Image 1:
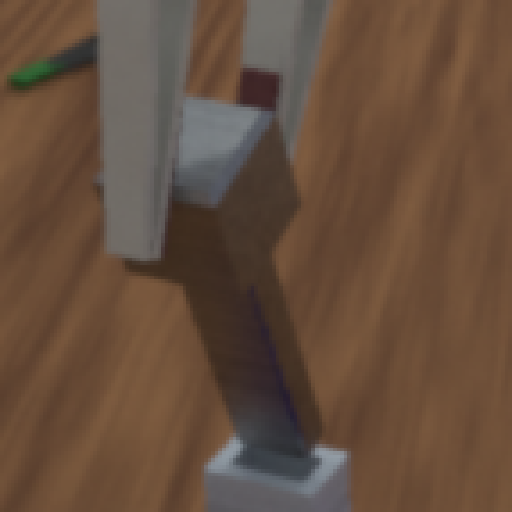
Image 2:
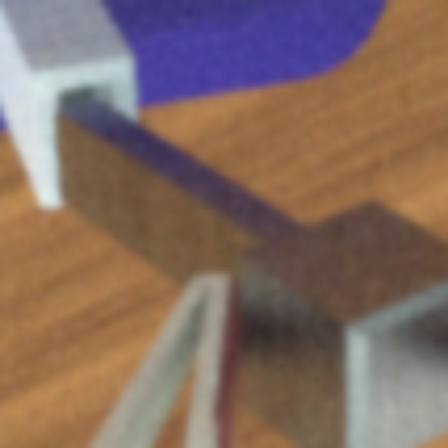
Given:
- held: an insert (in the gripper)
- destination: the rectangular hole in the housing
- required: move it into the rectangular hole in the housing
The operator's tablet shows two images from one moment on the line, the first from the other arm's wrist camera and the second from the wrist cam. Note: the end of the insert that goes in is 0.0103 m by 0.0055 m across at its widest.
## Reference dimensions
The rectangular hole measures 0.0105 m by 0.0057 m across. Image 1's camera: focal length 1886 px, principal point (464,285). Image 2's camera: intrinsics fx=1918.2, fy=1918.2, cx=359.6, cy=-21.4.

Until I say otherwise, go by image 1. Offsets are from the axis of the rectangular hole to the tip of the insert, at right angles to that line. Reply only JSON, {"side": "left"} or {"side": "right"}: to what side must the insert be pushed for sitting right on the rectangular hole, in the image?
{"side": "left"}
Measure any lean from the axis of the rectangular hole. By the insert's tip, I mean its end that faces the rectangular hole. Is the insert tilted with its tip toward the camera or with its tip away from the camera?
It's tilted 18° with its tip away from the camera.
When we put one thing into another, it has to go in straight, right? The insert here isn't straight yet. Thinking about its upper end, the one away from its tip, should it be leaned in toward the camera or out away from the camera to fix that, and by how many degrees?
Out away from the camera, 18 degrees.
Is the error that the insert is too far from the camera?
Yes
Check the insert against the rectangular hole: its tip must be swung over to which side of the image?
Left
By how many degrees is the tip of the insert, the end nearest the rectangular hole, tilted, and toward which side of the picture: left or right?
10° to the right
